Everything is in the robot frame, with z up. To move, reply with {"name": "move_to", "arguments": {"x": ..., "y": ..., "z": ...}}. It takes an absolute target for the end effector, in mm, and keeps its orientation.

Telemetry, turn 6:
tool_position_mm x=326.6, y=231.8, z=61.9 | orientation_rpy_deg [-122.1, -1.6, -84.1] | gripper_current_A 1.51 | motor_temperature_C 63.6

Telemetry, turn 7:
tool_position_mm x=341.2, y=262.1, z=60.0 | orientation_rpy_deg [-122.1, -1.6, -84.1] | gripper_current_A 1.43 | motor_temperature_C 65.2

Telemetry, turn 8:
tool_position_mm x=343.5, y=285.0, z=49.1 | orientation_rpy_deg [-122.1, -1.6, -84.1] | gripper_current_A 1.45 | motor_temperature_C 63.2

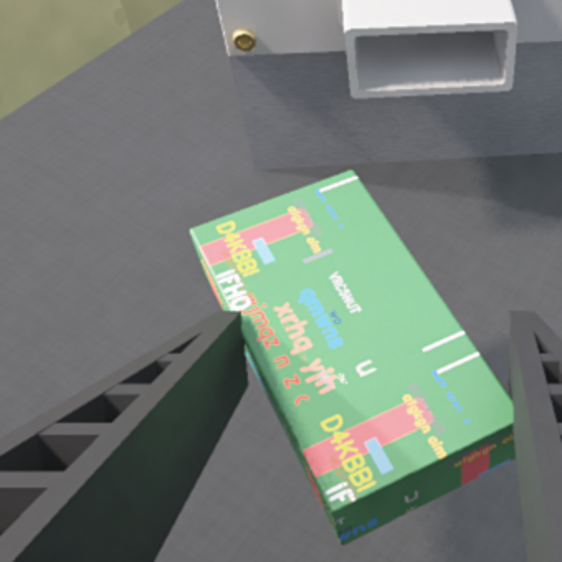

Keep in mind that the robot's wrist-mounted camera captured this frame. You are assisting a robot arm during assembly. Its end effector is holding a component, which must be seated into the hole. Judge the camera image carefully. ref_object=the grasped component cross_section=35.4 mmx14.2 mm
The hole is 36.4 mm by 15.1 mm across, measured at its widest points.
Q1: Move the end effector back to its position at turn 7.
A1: {"name": "move_to", "arguments": {"x": 341.2, "y": 262.1, "z": 60.0}}
